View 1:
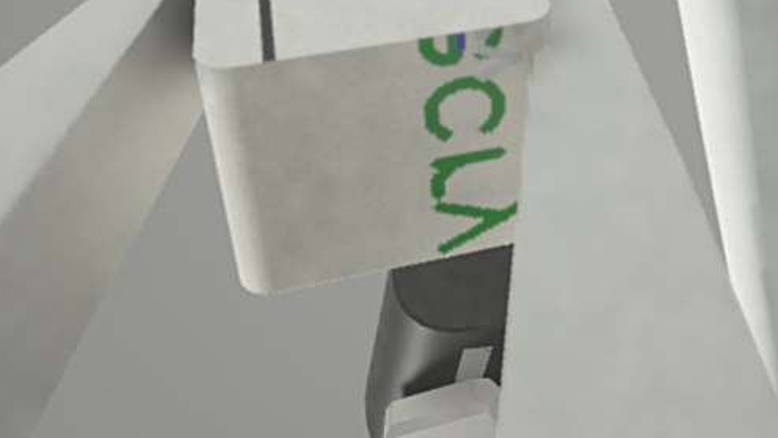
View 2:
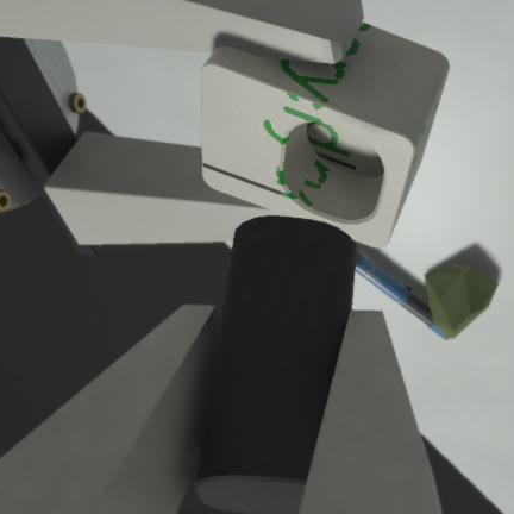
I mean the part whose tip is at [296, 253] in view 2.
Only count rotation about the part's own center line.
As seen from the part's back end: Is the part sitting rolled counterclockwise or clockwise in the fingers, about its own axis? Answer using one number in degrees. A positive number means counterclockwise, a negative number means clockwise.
-10

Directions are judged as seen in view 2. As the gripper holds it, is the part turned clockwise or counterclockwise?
Clockwise
